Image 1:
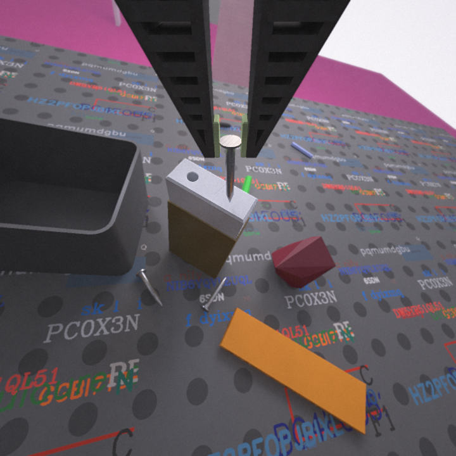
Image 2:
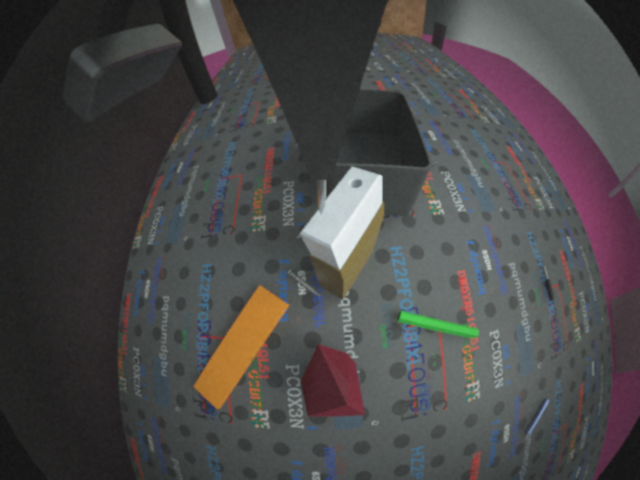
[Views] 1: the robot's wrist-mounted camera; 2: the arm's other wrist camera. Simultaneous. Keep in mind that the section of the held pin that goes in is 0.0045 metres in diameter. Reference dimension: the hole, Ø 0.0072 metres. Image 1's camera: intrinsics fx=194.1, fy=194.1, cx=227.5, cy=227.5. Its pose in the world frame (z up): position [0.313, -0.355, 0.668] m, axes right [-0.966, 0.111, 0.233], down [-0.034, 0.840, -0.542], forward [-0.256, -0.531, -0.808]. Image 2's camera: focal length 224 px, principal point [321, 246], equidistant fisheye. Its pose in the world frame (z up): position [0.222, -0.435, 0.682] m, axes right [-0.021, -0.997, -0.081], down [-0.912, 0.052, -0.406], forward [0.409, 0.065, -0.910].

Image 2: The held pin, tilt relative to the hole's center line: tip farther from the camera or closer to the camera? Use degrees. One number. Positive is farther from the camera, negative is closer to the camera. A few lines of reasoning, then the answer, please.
Tip at [321, 214]
20 mm back along its center line: [321, 183]
If it were straight, that would be at [311, 188]
The difference has a component of 3.4 px farther from the camera
At about 1.53 px/mm, that's 3.4 / 1.53 = 2.2 mm
Its rear end leans asin(2.2 / 20) = 6° that way, so its tip points closer to the camera
Answer: -6

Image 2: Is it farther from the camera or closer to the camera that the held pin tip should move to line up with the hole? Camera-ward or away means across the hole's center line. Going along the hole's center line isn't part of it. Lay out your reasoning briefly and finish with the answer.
Image 2: tip at [321, 214], hole at [355, 183]
Image 1: tip at [229, 202], hole at [192, 176]
Let g be the gap along the axis, d the offset away from image 2's camera, and s the offset to the right in image 2
s ≈ -22.1 mm
In image 2 it looks -13.5 mm out along the axis: 0.7 g + 0.7 d + 0.09 s = -13.5
In image 1 it looks 21.4 mm across the axis (right is positive): -0.99 d - 0.12 s = 21.4
Solving: g = 2.5 mm, d = -18.9 mm
Answer: farther

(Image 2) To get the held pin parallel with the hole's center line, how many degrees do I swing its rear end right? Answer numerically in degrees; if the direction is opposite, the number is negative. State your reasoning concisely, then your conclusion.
Tip at [321, 214]
20 mm back along its center line: [321, 183]
If it were straight, that would be at [311, 188]
The difference has a component of 10.0 px right
At about 2.21 px/mm, that's 10.0 / 2.21 = 4.5 mm
Its rear end leans asin(4.5 / 20) = 13° that way, so its tip points left
Answer: -13
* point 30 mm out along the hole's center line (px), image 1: [192, 135]
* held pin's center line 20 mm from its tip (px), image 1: [230, 173]
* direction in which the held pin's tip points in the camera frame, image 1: [0.00, 0.60, 0.80]
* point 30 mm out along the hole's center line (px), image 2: [349, 140]
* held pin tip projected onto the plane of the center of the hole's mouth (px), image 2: [322, 217]
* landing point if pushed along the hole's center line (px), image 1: [229, 204]

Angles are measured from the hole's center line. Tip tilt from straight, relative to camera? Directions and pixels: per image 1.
11° toward the camera.

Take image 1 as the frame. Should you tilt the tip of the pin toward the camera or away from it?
away
